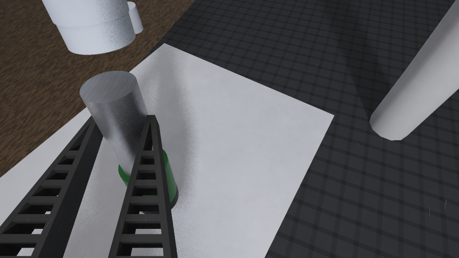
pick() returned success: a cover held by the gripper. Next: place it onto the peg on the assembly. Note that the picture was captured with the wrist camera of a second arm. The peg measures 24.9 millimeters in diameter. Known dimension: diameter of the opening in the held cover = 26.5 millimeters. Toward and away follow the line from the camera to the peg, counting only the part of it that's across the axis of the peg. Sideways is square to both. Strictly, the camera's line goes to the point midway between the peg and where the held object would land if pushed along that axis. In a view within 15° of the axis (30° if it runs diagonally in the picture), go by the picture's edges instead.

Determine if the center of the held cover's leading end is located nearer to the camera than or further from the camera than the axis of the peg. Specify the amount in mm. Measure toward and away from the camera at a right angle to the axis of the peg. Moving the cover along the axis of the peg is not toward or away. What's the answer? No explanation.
Further, 13.3 mm
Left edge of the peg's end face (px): [79, 94]
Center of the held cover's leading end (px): [103, 41]

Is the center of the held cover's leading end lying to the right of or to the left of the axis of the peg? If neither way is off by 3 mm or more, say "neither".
Right

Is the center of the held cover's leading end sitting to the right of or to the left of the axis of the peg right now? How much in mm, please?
Right, 5.0 mm
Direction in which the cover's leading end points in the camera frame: [0.03, 0.74, 0.67]
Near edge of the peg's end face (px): [114, 100]
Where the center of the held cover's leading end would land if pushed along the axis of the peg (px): [114, 68]
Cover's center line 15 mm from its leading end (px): [89, 5]

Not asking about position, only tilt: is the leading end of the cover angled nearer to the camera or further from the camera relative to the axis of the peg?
Nearer
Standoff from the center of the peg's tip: 14.4 mm
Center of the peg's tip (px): [109, 85]
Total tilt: 4 deg
